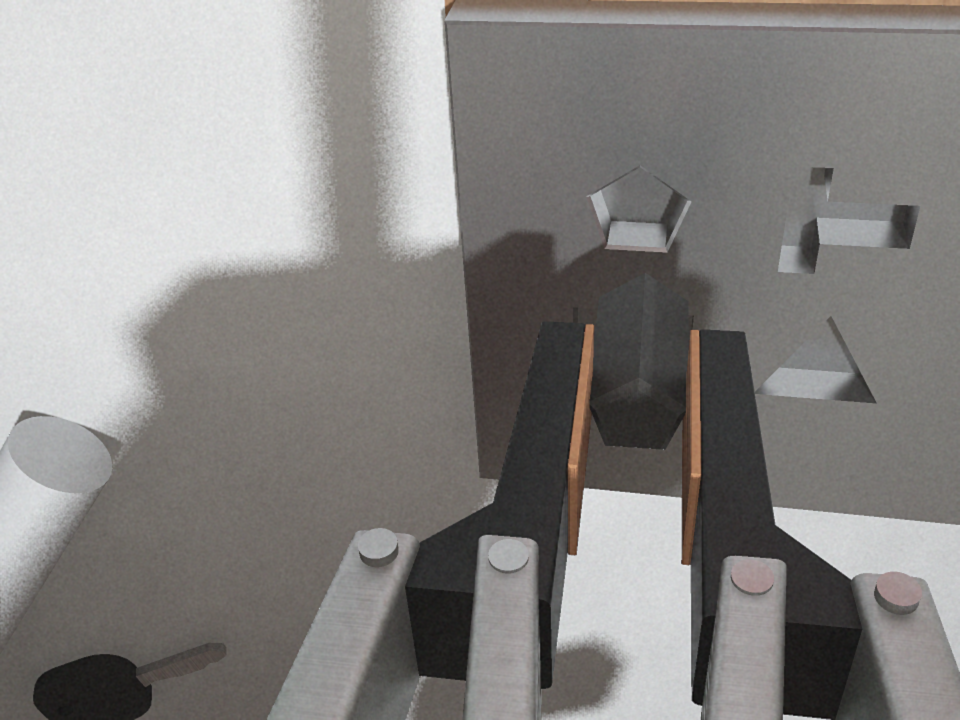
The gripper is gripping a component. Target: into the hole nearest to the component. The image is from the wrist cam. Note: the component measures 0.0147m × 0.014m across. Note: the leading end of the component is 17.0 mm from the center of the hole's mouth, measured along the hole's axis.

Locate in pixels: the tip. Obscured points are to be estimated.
(643, 306)

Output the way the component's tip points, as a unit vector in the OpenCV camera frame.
[0.15, -0.63, 0.76]

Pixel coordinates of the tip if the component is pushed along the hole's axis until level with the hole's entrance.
(649, 251)

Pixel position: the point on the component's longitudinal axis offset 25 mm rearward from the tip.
(637, 405)

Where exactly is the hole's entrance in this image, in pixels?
(637, 213)

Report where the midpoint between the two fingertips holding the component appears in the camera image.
(639, 371)

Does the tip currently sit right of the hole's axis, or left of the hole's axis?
right

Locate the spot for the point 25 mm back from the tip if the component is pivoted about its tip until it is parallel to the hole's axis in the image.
(632, 405)

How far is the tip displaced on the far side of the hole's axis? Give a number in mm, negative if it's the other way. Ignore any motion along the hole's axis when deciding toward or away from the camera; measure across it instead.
7.6

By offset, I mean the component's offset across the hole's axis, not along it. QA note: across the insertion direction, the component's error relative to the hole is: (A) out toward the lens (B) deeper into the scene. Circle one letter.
B
